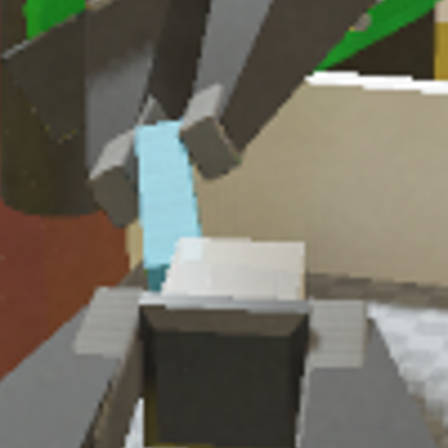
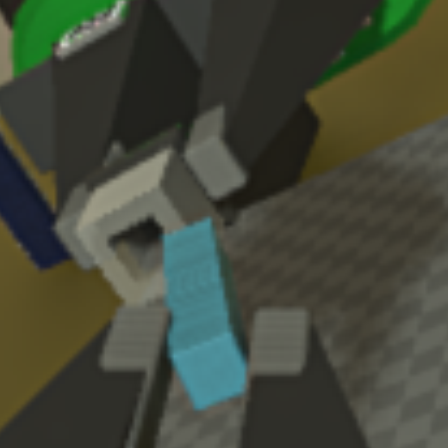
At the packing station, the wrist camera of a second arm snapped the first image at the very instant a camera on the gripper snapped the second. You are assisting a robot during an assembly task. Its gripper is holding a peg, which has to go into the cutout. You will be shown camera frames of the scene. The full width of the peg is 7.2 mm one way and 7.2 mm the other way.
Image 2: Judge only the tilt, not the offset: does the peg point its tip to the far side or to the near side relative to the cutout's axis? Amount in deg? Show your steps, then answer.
If it were straight, the peg would be seen about 24° from end-on
It's seen about 16° from end-on
Its tail end leans 24 - 16 = 8° to the near side, so its tip points to the far side
=> 8° to the far side
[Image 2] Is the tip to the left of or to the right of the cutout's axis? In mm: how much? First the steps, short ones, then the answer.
Tip at [196, 249], cutout at [144, 249]
Gap along the axis ≈ 5.4 mm
Pushed straight in, it lands at [200, 234]
Its miss has a component of 49.0 px right
Scale that way ≈ 7.03 px/mm
Offset = 49.0 / 7.03 = 7.0 mm
=> 7.0 mm right
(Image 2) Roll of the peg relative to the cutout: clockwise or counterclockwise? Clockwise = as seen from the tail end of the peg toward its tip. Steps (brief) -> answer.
Across its tip, its midline runs from [172, 258] to [220, 239]
Matched to the cutout, that would run from [174, 262] to [217, 235]
So it's rolled about 10° clockwise
=> Clockwise
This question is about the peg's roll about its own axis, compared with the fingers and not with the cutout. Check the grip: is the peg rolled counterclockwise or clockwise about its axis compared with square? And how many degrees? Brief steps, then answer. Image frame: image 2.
Across its tip, its midline runs from [172, 258] to [220, 239]
Square in the fingers, that would run from [170, 249] to [222, 248]
So it's rolled about 22° counterclockwise
=> 22° counterclockwise
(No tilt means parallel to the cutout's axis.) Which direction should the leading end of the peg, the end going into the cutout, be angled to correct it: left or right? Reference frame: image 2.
right
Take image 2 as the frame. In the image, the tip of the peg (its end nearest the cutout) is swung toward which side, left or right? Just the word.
left
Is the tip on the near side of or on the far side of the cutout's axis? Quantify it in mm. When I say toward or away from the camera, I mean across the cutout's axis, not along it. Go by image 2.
4.9 mm to the near side
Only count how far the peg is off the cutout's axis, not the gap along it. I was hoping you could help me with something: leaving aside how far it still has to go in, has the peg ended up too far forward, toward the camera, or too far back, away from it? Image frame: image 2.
forward
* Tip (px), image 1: [179, 289]
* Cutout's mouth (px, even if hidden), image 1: [243, 296]
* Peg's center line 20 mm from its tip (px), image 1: [172, 223]
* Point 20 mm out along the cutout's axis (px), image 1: [257, 232]
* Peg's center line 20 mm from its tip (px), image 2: [202, 292]
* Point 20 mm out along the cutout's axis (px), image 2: [124, 307]
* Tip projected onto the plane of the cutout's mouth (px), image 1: [174, 308]
